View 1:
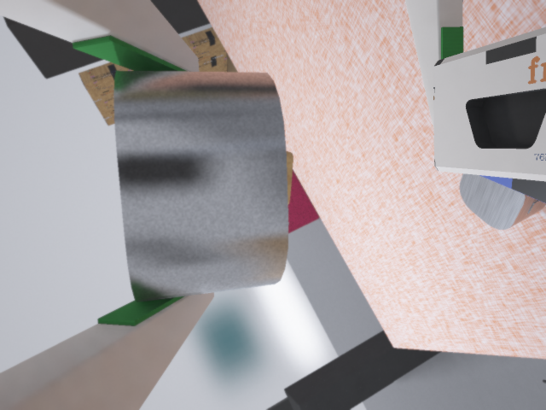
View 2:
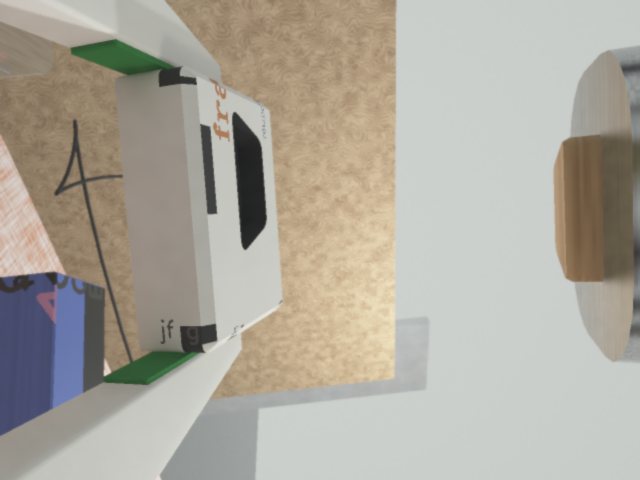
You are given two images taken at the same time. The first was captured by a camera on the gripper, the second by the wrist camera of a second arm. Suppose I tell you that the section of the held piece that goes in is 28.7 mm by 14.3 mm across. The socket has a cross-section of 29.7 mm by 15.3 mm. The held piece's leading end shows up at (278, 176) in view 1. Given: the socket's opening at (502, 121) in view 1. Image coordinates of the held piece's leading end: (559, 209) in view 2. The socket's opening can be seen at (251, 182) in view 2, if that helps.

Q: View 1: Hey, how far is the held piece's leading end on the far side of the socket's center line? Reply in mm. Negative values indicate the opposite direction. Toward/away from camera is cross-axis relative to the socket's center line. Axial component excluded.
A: 10.8
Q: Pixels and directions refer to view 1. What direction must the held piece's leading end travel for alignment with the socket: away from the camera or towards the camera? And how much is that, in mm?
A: Towards, 10.8 mm
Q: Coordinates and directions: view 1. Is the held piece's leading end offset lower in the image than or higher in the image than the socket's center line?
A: Lower
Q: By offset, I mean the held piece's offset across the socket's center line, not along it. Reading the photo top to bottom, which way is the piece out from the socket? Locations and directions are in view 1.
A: Toward the bottom
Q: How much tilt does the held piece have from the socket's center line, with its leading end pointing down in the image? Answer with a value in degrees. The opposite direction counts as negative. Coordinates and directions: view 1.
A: 2.8
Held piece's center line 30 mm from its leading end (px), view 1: (166, 183)
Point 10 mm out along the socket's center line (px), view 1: (473, 124)
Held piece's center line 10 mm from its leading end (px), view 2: (614, 206)
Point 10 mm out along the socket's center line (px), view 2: (293, 179)
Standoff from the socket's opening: 65.2 mm
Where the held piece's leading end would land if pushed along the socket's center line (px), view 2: (270, 224)
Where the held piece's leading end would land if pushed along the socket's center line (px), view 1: (476, 155)
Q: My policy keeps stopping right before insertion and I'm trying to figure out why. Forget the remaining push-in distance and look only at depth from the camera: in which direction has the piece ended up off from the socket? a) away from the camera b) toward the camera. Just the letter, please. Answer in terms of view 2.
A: a
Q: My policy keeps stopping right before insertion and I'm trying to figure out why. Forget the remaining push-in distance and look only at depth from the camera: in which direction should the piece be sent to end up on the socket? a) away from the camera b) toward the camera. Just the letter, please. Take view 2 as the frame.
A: b
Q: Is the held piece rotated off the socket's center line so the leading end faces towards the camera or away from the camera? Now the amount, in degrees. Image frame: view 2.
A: Away, 2.8°
